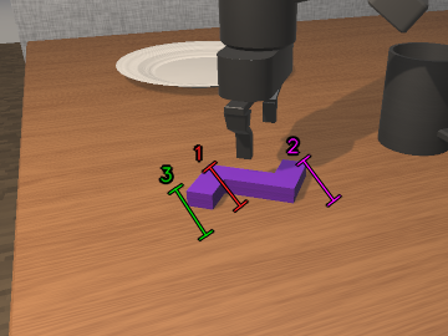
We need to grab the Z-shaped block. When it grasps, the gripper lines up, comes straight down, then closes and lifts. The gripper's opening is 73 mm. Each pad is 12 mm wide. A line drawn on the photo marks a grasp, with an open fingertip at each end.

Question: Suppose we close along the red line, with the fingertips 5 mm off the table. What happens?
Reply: It's held firmly, and lifts cleanly.
